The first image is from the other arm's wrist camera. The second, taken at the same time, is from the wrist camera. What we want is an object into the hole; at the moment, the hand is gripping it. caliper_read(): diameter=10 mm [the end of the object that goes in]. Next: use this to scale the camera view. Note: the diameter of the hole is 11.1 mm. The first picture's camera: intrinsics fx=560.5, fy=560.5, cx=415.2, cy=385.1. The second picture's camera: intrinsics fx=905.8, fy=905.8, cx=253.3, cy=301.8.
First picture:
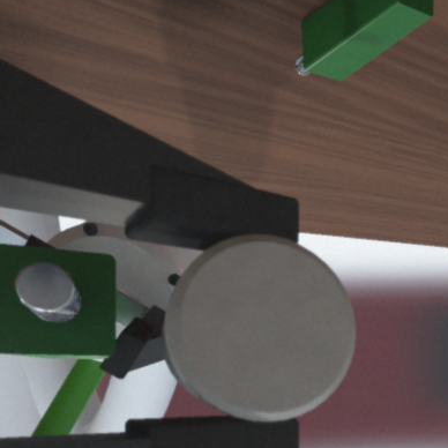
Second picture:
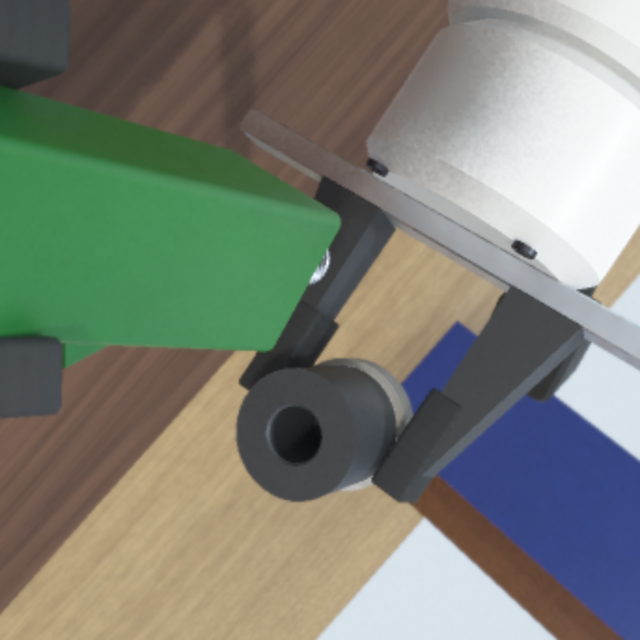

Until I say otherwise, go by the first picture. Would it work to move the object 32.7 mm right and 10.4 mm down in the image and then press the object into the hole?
Yes. It's already straight, so go ahead.
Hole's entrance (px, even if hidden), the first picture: (231, 341)
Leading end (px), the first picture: (45, 286)
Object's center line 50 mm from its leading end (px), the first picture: (64, 315)
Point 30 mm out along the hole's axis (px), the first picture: (207, 350)
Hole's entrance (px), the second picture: (293, 434)
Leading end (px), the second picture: (305, 259)
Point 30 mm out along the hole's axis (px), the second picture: (217, 452)
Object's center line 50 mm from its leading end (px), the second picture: (146, 232)
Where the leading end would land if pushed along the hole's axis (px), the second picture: (333, 264)
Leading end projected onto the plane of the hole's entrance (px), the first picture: (38, 275)

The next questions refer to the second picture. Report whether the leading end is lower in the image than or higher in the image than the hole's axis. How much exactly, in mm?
Higher, 32.9 mm

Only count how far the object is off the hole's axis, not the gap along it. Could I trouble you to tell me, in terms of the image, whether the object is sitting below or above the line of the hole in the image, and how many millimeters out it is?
Above, 32.9 mm
